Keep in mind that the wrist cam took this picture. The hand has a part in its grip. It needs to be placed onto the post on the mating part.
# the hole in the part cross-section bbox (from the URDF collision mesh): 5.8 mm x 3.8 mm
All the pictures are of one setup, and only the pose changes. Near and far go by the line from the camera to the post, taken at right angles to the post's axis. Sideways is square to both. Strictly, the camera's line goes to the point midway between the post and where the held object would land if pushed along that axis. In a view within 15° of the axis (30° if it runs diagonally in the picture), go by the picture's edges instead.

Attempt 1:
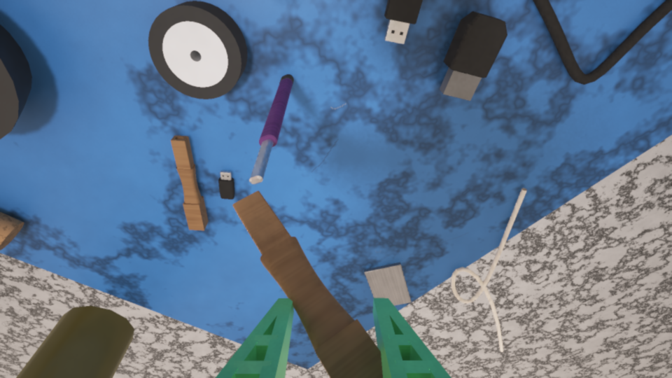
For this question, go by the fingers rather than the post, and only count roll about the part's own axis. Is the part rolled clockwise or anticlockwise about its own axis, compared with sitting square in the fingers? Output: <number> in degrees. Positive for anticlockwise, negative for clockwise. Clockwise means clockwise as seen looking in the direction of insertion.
7
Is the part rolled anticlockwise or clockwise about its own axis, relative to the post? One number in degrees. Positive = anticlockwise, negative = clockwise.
-11
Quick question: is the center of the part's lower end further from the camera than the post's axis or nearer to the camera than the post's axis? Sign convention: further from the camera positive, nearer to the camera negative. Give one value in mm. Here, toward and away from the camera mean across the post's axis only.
1.6
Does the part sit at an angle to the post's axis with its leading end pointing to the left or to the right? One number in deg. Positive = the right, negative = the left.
-34
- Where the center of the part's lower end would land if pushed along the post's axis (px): (254, 184)
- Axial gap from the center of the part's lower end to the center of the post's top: 11.8 mm

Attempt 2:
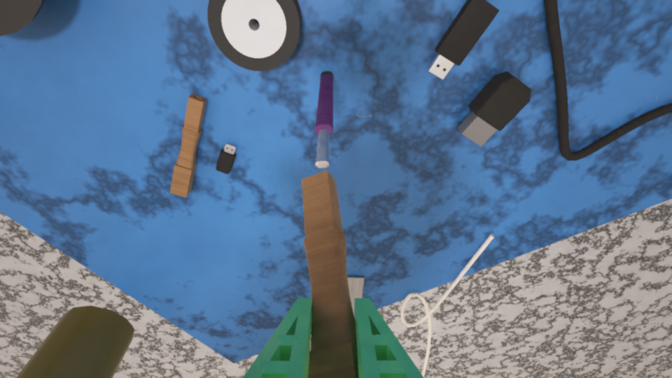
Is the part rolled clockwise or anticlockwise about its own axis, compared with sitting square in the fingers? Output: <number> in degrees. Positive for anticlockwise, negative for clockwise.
23
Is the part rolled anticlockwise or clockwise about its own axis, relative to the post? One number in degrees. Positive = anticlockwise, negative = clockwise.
21
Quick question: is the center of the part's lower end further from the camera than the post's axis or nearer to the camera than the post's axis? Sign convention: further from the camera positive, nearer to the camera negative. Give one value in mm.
-1.0
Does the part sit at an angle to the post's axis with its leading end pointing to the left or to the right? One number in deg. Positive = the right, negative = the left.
-7
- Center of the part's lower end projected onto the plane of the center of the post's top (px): (320, 163)
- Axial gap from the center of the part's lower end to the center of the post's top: 11.9 mm

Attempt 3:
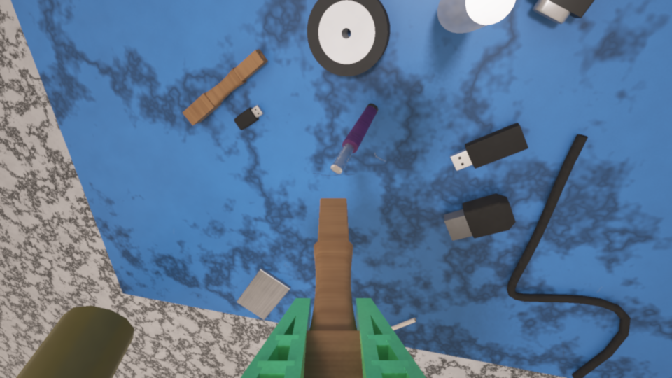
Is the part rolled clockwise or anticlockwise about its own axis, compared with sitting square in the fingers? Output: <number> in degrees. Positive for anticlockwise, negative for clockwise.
0
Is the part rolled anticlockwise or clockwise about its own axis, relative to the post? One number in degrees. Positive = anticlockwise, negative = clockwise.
27
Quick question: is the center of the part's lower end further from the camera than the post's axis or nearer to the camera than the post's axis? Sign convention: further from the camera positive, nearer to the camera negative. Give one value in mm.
4.1
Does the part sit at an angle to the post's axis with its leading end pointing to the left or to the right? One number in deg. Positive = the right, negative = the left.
-16
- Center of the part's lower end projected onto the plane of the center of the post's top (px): (344, 183)
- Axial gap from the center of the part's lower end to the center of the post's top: 20.4 mm

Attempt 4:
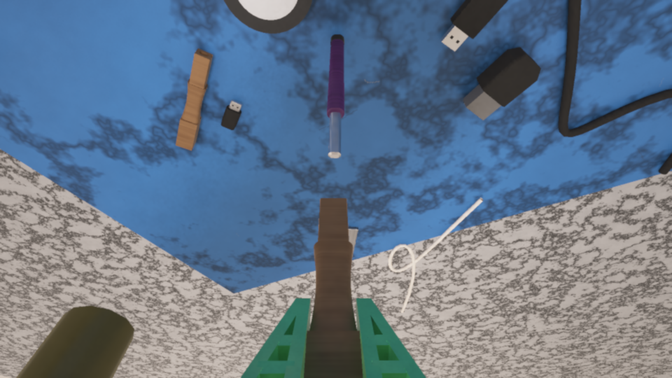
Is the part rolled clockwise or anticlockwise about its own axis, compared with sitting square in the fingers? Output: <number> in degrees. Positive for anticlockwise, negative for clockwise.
0
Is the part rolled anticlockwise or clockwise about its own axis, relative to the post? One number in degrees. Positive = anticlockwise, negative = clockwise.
0
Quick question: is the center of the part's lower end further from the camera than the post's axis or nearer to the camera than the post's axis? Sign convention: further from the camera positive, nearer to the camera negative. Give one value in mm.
7.3
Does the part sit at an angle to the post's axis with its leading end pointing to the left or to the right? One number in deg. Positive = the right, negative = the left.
-1
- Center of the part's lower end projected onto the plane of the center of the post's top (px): (334, 169)
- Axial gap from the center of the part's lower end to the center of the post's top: 21.0 mm

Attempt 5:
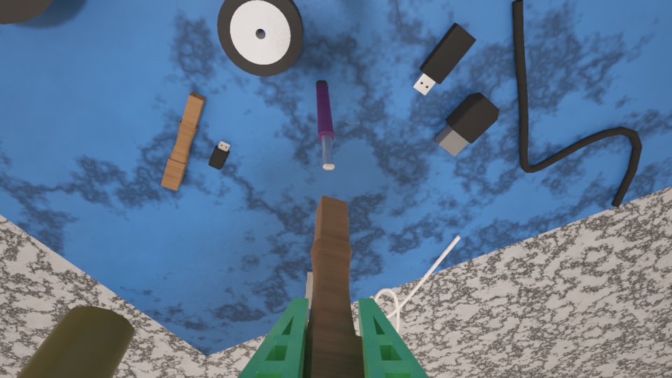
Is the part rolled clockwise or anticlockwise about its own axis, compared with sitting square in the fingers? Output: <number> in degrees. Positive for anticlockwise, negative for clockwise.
-20
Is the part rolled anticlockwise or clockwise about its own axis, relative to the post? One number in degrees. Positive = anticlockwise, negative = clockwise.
-18
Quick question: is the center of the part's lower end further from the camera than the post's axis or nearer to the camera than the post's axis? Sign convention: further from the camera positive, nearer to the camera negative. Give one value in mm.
1.3
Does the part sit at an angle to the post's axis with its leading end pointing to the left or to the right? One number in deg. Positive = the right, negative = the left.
3
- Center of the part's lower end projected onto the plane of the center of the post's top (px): (328, 170)
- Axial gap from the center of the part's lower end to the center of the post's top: 26.1 mm

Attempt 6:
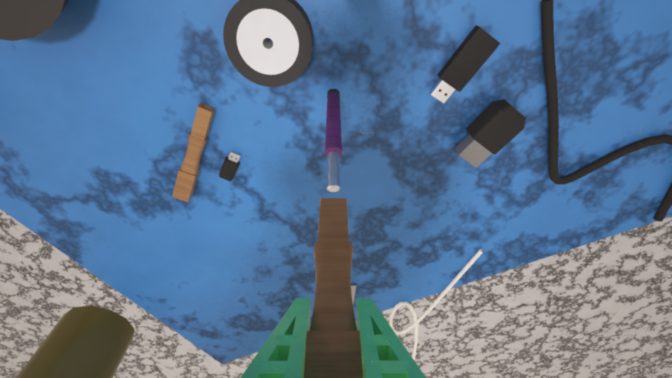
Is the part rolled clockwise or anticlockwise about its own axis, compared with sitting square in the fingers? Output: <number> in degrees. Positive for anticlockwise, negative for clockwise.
0
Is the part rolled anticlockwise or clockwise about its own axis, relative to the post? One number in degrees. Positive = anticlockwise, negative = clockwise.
0
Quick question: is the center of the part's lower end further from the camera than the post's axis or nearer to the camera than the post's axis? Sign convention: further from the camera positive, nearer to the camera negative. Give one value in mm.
0.0
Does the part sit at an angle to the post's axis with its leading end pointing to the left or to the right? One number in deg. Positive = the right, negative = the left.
0
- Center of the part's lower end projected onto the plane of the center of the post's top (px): (333, 189)
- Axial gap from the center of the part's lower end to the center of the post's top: 11.0 mm

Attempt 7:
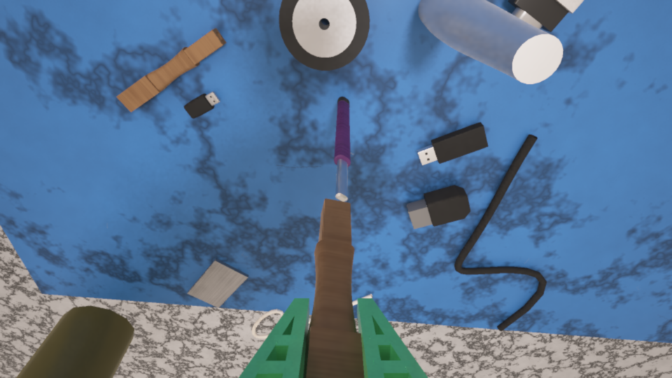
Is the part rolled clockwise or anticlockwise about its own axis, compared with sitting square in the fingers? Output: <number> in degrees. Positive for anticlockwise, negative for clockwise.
-12
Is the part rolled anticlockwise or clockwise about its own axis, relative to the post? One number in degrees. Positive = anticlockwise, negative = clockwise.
22
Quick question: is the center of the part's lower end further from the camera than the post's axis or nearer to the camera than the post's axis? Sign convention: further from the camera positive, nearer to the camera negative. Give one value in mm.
-1.7
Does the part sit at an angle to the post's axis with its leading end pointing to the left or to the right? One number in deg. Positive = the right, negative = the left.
-1
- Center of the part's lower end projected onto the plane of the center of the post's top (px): (336, 195)
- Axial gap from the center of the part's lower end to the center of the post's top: 9.0 mm
